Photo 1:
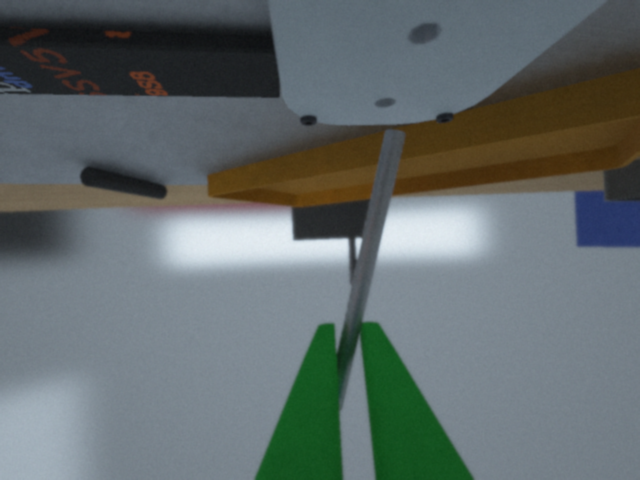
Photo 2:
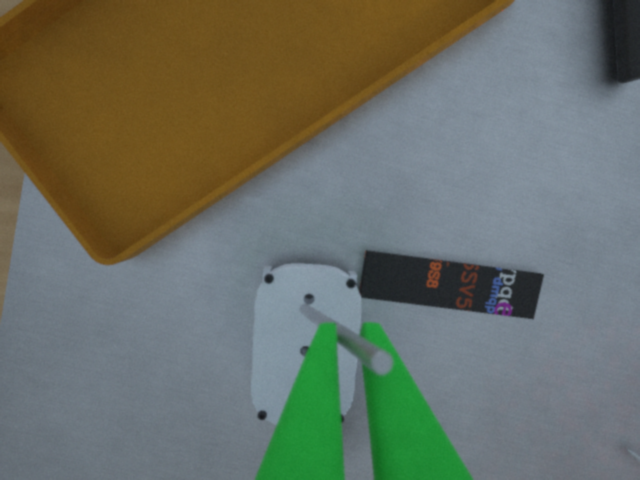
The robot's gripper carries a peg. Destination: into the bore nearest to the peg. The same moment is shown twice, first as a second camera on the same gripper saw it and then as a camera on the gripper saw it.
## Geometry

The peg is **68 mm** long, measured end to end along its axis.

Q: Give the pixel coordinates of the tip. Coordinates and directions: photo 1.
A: (395, 131)

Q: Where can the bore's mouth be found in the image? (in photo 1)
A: (385, 102)

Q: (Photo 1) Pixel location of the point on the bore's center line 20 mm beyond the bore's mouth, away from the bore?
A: (388, 193)

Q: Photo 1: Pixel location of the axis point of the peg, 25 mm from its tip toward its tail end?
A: (370, 243)

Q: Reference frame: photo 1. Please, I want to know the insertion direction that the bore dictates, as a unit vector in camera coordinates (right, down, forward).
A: [-0.04, -1.00, 0.01]

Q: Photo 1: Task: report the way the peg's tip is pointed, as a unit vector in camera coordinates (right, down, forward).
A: [0.19, -0.97, -0.18]

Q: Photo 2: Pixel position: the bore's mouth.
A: (309, 299)

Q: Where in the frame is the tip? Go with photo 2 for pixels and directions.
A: (304, 309)

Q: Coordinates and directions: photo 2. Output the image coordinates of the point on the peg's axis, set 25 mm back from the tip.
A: (321, 320)

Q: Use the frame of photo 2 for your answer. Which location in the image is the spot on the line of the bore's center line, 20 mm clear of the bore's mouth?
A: (308, 316)

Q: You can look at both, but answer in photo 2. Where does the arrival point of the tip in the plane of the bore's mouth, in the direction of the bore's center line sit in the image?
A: (305, 303)

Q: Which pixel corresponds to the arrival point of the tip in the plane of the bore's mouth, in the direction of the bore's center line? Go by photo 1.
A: (394, 98)

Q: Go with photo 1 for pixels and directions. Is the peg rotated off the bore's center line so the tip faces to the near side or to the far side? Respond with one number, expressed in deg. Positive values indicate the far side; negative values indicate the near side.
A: -8.0

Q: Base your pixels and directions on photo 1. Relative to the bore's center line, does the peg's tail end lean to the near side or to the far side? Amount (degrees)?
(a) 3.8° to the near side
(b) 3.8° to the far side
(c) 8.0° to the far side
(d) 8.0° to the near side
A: c

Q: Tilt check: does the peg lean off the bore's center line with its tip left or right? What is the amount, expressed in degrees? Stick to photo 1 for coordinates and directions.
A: 15.2° right

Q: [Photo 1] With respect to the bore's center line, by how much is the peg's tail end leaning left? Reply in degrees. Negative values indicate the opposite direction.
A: 15.2

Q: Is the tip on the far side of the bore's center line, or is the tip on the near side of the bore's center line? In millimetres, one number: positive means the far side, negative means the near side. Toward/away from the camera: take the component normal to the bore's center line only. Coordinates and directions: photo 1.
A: -1

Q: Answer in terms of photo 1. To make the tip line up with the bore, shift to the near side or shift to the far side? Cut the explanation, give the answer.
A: far side
